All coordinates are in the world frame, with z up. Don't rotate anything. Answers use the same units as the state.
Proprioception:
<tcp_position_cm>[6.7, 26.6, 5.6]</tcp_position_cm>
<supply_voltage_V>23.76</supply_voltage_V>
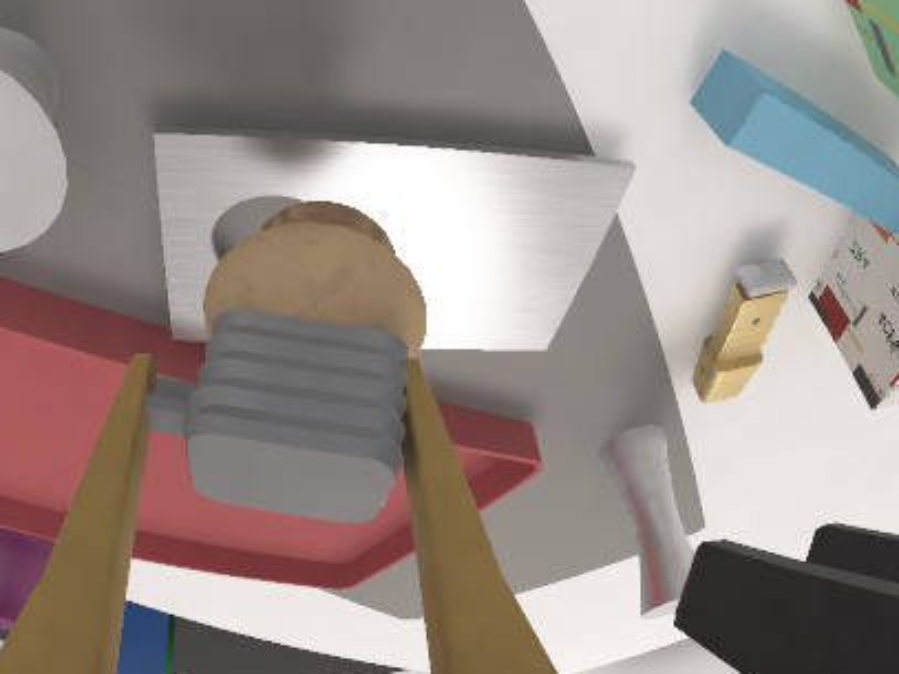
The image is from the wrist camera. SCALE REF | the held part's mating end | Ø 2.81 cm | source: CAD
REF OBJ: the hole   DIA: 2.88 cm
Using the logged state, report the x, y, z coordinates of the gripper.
[6.7, 26.6, 5.6]
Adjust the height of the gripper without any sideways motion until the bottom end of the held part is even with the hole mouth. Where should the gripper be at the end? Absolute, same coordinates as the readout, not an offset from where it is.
[6.7, 26.6, 3.5]
